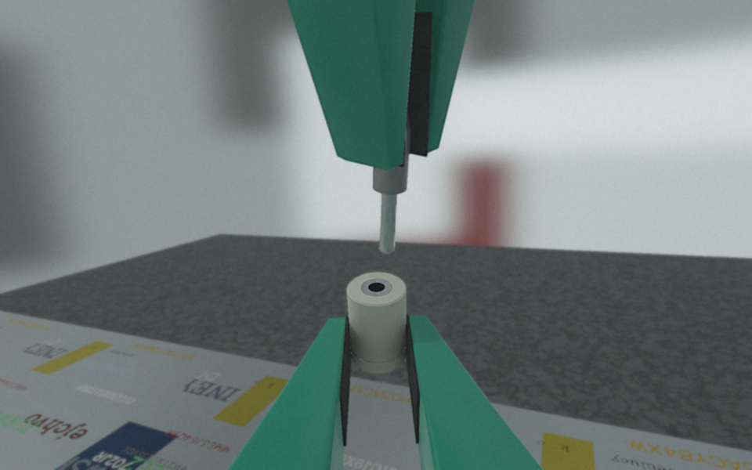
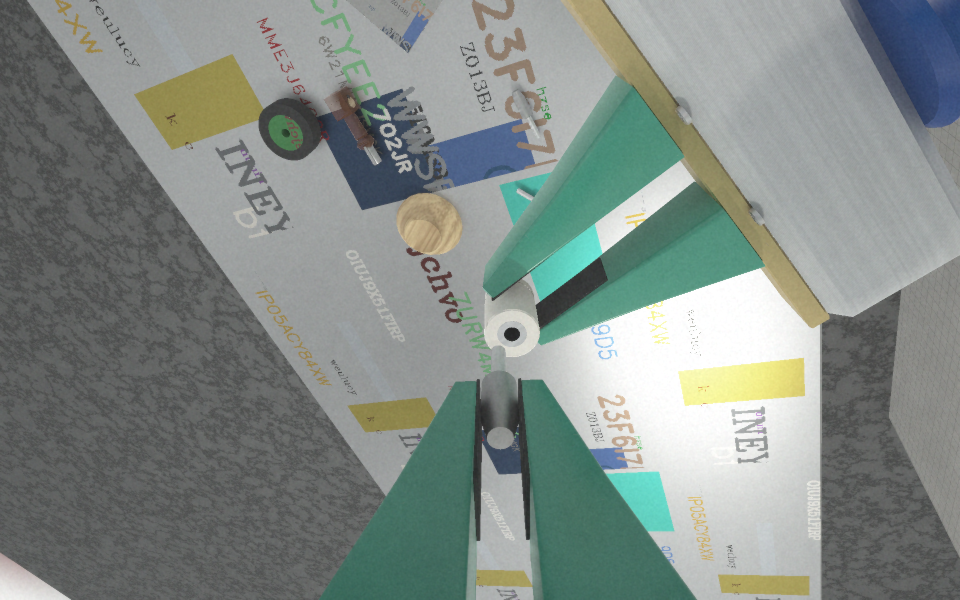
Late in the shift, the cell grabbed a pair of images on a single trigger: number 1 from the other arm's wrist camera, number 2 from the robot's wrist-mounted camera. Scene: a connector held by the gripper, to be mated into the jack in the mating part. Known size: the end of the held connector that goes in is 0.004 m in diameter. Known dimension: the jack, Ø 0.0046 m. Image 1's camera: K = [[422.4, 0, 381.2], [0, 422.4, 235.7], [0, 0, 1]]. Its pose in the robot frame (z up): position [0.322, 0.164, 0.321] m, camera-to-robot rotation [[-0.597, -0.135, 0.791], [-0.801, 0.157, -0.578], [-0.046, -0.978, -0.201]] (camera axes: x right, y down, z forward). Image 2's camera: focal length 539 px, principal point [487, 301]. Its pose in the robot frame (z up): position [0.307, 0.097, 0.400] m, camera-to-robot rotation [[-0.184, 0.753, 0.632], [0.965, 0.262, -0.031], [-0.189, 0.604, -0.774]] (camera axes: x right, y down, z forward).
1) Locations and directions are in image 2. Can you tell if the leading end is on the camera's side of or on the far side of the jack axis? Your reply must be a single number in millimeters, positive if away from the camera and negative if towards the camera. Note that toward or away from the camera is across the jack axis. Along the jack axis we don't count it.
-0.5

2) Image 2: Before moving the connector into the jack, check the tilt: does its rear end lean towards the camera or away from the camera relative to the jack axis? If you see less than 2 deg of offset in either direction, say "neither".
Towards

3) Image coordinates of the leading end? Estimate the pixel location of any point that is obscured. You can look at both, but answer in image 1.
[386, 250]

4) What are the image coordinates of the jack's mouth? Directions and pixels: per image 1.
[376, 287]

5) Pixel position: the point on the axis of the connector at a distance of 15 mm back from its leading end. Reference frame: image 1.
[389, 199]

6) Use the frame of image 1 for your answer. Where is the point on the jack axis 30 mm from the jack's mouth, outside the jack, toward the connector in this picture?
[373, 181]

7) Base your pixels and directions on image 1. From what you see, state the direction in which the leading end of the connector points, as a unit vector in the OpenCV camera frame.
[-0.03, 0.87, 0.49]

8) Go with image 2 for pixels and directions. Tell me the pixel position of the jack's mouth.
[512, 334]

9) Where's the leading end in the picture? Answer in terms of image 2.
[498, 350]

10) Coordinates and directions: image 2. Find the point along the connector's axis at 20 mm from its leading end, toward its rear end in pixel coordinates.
[499, 390]

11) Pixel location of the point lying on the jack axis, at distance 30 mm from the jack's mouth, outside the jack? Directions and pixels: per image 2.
[516, 397]

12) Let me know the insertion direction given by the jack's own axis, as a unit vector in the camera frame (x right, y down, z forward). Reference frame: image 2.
[0.00, -0.44, 0.90]

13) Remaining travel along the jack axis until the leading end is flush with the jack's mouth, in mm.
9.6 mm

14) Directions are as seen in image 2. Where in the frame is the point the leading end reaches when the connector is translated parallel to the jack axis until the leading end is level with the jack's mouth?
[497, 333]

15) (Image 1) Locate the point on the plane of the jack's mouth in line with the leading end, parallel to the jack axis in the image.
[387, 281]

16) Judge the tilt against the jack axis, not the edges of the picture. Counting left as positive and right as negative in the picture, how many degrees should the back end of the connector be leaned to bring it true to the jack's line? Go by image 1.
3°

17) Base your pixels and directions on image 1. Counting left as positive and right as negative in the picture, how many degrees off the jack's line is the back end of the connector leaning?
-3°

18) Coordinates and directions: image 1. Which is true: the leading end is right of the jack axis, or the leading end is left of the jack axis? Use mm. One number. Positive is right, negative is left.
2.9
